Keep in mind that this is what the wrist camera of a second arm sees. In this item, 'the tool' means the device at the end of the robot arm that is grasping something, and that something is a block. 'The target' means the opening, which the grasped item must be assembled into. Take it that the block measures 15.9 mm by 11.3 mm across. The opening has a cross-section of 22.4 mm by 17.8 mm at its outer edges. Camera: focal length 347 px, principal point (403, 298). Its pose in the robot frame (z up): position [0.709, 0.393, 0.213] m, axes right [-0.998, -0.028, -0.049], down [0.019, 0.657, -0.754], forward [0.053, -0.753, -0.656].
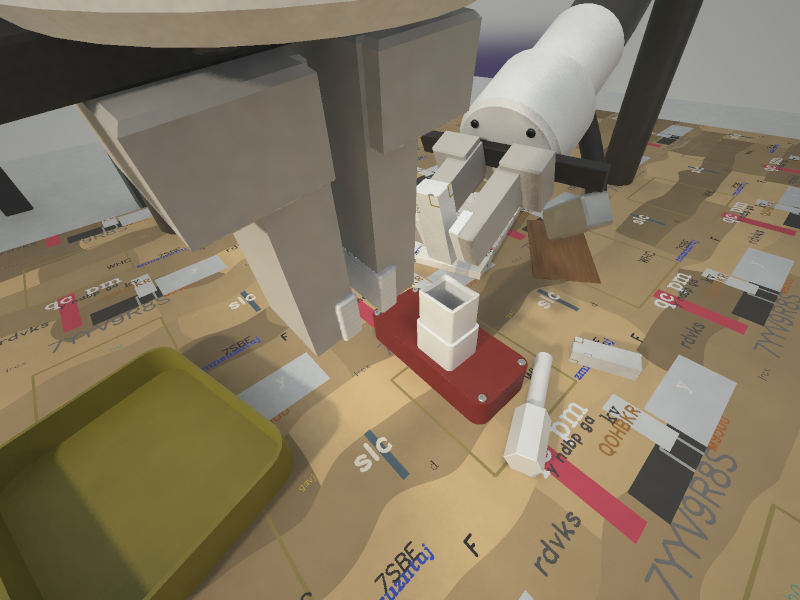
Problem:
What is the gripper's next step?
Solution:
Swing the block's top 11° to the right and 9° away from the viewer, pivoting on its tip. Turn it 8° clockwise, as seen from its top. Shift the block 3 mm to the right and 3 mm toward the viewer. Then slide it straight in.

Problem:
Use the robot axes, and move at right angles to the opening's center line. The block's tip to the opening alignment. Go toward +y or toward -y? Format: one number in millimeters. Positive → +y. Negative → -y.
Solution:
4

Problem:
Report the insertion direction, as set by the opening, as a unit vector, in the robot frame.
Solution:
[0.00, 0.00, -1.00]

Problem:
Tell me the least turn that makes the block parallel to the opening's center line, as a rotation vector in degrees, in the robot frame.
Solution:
[8, -11, 0]

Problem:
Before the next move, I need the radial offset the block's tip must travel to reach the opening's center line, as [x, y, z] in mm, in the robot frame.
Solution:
[-2.4, 3.6, 0.0]
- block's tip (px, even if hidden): (445, 255)
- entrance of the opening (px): (448, 292)
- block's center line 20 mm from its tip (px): (439, 227)
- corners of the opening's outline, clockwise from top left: (425, 290), (445, 277), (472, 294), (452, 308)
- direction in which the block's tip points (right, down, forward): [0.25, 0.64, 0.72]
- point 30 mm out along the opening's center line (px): (450, 250)
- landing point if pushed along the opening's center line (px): (444, 288)
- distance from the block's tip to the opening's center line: 4 mm
